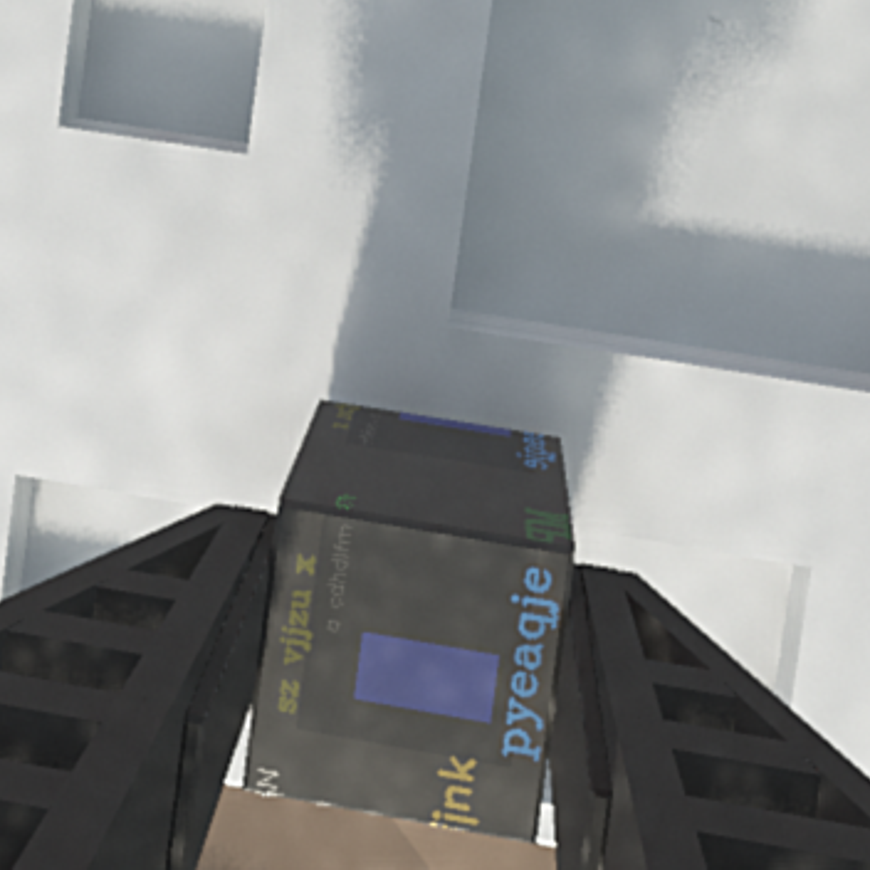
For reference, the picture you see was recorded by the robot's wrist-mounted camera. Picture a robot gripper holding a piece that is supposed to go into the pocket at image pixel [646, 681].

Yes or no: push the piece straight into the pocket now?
No. Shift the piece 22 mm right and 17 mm farther from the camera. Then push it straight in.
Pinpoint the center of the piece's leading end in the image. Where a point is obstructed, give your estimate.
x=423, y=535
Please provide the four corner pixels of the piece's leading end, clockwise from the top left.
x=324, y=403, x=554, y=439, x=524, y=669, x=295, y=629
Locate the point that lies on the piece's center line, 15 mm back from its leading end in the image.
x=415, y=600
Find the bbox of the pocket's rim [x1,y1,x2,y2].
[485, 519, 811, 846]
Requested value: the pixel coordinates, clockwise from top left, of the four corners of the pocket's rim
x=522, y=519, x=811, y=567, x=770, y=846, x=485, y=792
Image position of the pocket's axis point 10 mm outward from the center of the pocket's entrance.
x=657, y=737
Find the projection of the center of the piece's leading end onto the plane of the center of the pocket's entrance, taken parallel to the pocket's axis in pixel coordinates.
x=425, y=525
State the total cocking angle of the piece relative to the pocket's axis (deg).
2
